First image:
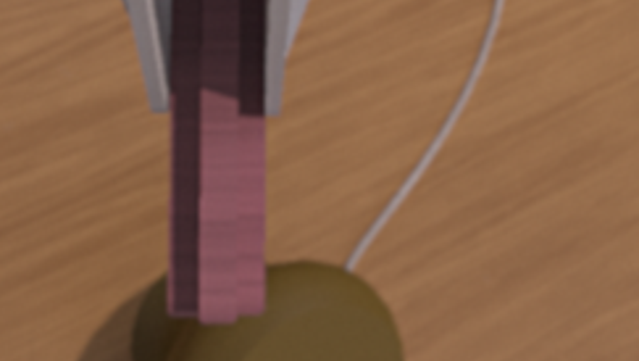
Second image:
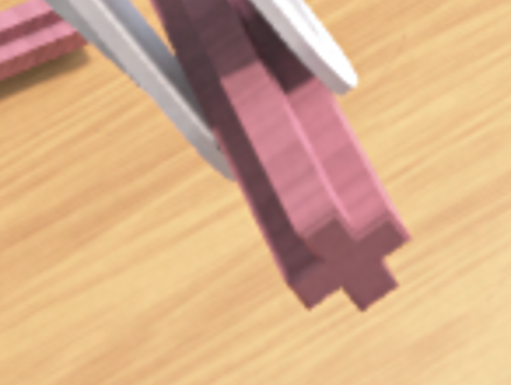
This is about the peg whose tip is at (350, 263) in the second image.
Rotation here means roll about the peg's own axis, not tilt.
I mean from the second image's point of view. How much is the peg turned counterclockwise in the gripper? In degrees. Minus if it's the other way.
-4.8
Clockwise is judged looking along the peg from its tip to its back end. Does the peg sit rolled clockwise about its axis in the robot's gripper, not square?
yes
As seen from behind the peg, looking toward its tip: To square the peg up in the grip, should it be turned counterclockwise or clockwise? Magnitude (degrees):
clockwise, 4.8 deg
